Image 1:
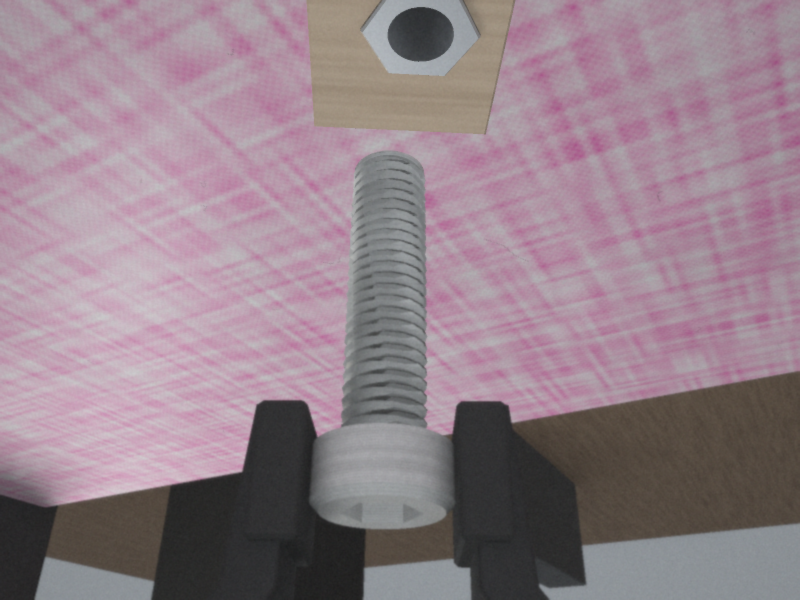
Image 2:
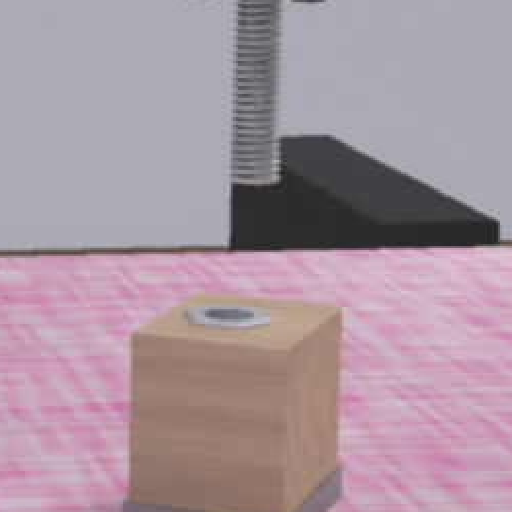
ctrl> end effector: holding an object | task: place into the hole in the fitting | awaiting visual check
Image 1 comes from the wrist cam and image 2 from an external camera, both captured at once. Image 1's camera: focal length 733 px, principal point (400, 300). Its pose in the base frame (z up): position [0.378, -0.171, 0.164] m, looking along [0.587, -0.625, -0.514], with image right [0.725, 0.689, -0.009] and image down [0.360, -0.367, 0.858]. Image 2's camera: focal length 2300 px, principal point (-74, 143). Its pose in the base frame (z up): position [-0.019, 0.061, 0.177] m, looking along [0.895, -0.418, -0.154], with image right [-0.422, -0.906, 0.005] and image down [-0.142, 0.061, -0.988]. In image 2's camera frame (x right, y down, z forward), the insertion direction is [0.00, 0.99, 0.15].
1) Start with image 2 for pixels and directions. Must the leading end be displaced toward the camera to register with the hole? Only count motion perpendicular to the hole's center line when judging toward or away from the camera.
No
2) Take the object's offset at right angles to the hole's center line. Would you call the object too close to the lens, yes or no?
Yes
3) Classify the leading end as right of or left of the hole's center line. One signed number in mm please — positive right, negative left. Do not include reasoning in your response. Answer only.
+5
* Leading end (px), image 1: (389, 172)
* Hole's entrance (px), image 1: (420, 35)
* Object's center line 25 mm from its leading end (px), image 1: (386, 302)
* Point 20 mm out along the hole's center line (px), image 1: (421, 112)
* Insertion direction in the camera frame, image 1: [0.01, -0.86, 0.51]
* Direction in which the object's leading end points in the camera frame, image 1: [0.01, -0.86, 0.51]
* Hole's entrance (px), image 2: (228, 314)
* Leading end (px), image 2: (254, 180)
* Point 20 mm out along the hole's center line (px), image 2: (230, 233)
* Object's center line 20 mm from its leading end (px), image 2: (256, 98)
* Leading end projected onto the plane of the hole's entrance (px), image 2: (250, 315)
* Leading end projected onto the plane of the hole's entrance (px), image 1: (392, 38)
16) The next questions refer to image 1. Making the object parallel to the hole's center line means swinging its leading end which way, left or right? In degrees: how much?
0.0°
